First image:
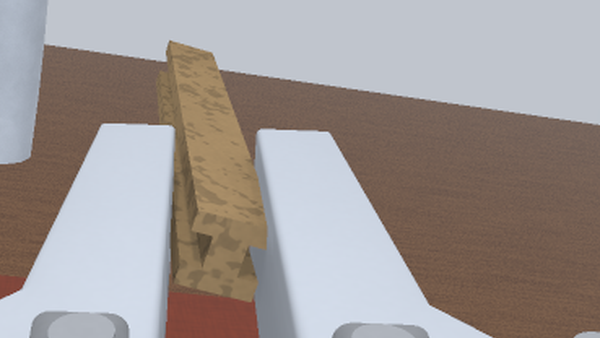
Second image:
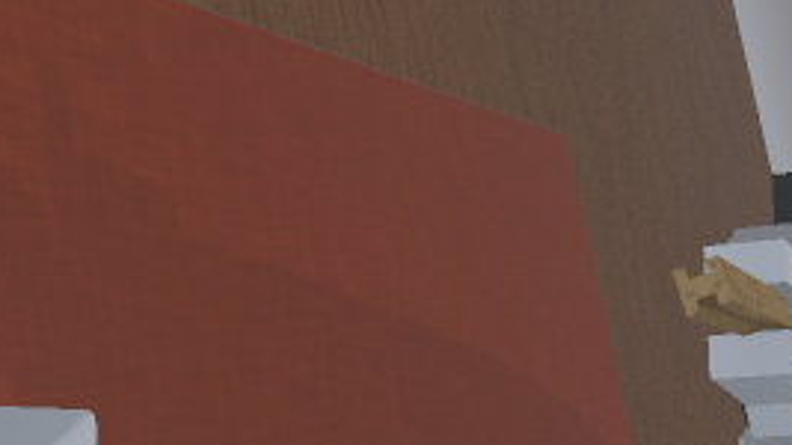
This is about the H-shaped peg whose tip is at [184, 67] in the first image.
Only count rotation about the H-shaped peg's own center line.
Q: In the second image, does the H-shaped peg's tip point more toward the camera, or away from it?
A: Toward
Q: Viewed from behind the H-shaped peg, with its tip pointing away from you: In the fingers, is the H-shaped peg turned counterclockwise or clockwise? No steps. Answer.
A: Clockwise
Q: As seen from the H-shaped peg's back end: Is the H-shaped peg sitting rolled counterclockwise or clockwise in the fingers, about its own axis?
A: Clockwise
